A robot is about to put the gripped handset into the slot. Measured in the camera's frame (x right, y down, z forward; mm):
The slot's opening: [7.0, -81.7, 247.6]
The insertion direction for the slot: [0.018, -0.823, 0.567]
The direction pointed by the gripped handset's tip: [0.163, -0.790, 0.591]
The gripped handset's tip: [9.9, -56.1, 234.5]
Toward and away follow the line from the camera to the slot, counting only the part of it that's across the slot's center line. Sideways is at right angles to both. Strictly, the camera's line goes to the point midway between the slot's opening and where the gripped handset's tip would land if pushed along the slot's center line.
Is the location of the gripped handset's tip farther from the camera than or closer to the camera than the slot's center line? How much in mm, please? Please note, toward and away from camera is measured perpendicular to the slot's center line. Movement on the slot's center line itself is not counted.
3.9 mm farther

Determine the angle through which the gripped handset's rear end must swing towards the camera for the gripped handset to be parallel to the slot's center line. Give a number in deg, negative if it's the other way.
-3

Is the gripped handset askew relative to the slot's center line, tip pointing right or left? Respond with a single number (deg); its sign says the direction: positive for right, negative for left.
8

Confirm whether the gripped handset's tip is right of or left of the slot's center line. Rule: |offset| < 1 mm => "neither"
right
